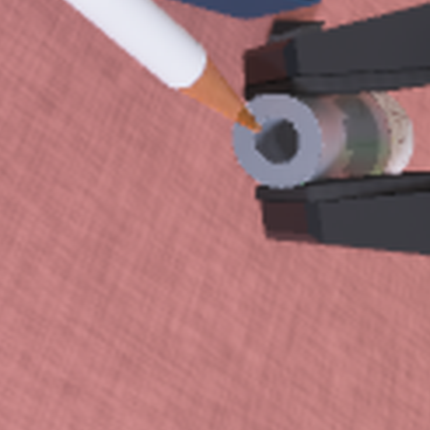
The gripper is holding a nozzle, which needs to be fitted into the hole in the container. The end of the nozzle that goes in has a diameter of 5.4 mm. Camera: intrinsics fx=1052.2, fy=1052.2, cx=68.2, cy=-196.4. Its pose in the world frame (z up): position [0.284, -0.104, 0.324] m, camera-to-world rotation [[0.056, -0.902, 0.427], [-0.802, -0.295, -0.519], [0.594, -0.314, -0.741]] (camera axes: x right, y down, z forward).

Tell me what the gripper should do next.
Tilt the nozzle's tail end 16 degrees to the right and 23 degrees toward the bottom of the picture, pivoting on its leading end. Shift the nozzle 1 mm toward the bottom of the picture. Then slide it straight in.
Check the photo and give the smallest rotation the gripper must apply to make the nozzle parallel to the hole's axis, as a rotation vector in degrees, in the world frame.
[17, -11, 22]
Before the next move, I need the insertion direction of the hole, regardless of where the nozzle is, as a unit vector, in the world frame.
[0.15, -0.83, -0.53]
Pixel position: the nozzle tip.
(257, 129)
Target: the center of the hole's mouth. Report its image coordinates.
(276, 140)
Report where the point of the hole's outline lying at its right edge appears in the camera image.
(299, 140)
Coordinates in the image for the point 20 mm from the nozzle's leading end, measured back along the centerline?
(176, 58)
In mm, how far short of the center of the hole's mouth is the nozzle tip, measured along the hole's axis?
Unclear from nearly end-on: roughly 6 to 22 mm. A side view would help.
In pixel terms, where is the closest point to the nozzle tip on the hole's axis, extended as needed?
(262, 140)
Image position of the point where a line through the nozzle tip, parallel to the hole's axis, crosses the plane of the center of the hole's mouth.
(272, 129)
